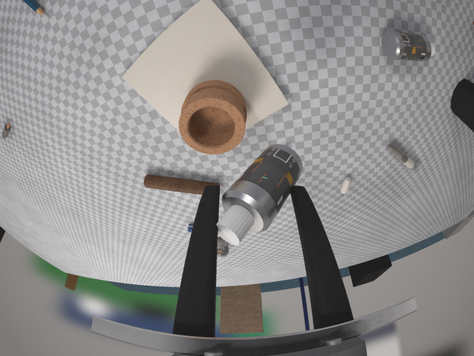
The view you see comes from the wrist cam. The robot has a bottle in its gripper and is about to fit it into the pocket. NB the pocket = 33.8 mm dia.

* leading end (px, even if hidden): [283, 161]
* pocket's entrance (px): [211, 128]
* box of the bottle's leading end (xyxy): [267, 145, 300, 176]
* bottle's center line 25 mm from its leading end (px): [263, 187]
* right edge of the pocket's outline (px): [235, 126]
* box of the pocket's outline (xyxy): [188, 107, 235, 147]
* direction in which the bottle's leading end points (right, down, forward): [0.55, -0.58, 0.61]
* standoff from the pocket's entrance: 35 mm
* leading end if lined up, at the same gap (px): [206, 161]
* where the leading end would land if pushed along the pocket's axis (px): [274, 129]

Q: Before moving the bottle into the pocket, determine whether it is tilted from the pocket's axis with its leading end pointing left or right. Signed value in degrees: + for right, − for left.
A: 34

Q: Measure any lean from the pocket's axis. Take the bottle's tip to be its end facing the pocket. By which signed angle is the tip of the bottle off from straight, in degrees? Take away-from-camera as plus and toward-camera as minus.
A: +5°

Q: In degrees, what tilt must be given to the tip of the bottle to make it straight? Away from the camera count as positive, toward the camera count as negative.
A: -5°

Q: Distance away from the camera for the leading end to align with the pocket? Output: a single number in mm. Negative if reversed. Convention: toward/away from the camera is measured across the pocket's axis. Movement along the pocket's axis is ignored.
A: -5

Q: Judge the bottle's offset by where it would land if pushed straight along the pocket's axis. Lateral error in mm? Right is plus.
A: 45 mm

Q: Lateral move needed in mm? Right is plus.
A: -45 mm
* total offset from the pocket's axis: 45 mm
